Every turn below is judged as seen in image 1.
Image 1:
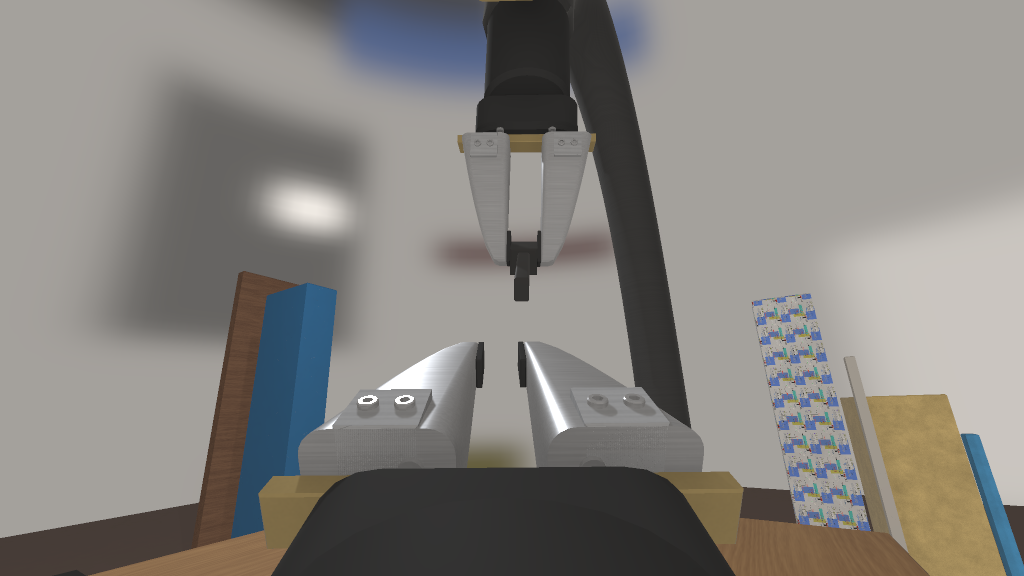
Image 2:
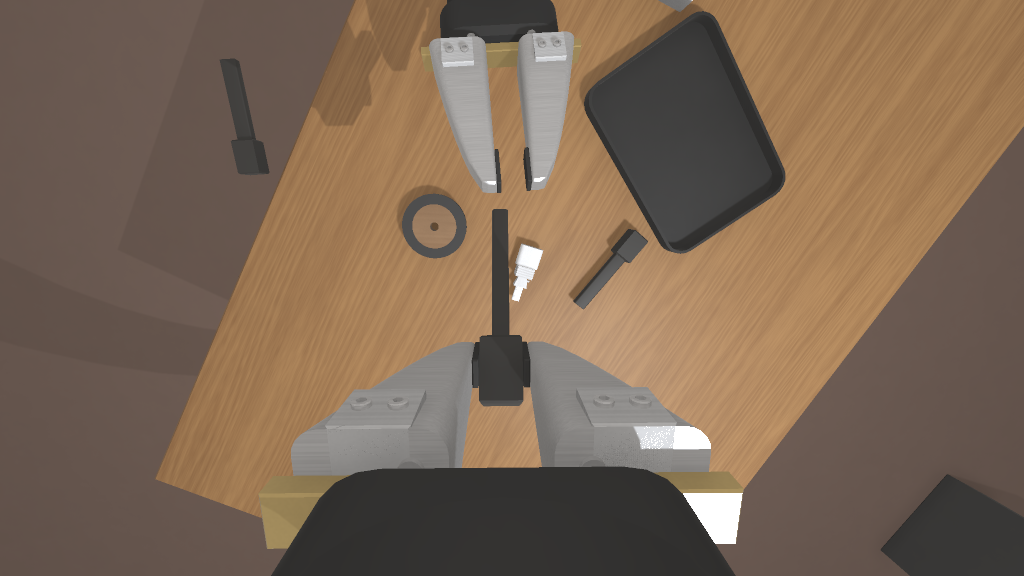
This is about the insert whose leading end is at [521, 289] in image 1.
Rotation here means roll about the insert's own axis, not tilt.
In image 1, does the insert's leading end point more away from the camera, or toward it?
toward
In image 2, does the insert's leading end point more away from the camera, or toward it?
away
